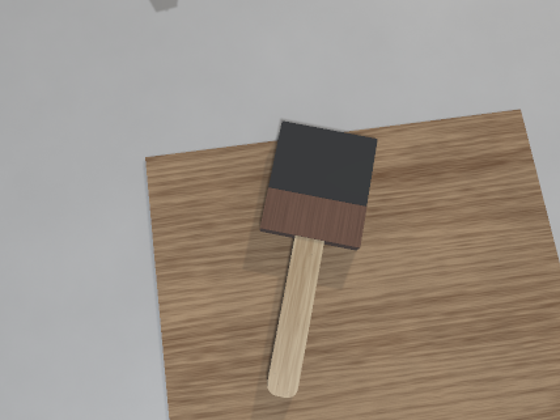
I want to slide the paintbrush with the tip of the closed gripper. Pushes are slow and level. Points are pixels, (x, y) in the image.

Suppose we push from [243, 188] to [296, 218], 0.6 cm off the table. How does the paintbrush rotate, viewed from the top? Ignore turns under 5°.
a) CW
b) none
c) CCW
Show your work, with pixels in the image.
In the image, it goes mostly right.
The center of mass is at [311, 226].
The push's line passes through the center of mass.
Pushing right, through the center of mass, slides it with almost no turn.
Answer: b
